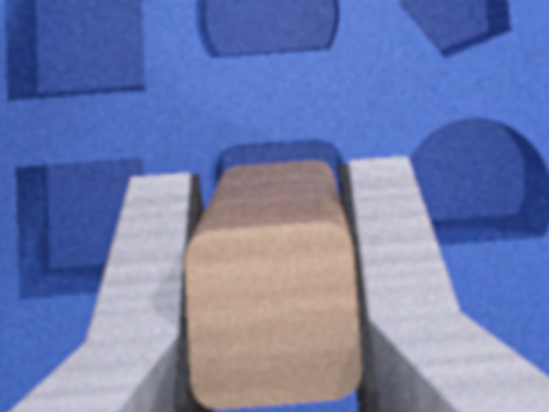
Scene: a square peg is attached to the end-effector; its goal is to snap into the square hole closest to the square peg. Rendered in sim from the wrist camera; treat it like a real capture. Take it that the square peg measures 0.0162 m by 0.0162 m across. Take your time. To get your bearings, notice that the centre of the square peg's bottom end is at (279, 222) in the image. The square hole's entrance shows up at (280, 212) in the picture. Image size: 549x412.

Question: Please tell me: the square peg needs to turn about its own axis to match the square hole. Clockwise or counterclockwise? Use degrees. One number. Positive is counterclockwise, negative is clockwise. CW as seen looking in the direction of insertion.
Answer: 0
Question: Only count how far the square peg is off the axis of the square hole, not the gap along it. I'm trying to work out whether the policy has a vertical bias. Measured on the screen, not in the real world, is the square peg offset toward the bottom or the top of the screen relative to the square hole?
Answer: Bottom
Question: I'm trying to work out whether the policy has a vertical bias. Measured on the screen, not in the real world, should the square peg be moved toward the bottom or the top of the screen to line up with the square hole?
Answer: Top
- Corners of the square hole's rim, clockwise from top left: (212, 151), (339, 141), (349, 274), (219, 284)
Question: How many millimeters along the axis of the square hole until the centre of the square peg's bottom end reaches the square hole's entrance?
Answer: Unclear from nearly end-on: probably 0 to 6 mm. A look from the side would settle it.
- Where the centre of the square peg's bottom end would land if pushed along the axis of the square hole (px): (279, 218)
